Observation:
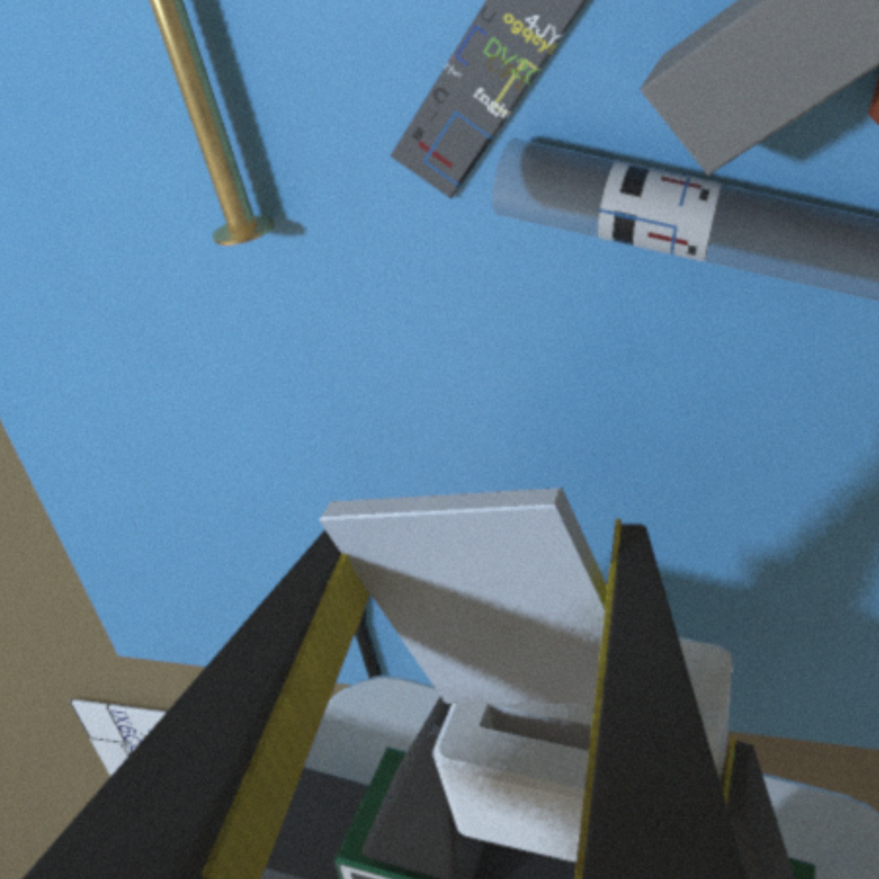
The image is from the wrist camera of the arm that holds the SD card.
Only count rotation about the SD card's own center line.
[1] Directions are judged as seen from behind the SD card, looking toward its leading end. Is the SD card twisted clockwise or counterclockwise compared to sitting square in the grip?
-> clockwise
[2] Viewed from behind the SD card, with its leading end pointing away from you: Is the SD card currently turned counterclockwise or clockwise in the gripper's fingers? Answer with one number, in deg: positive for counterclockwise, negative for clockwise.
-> -7
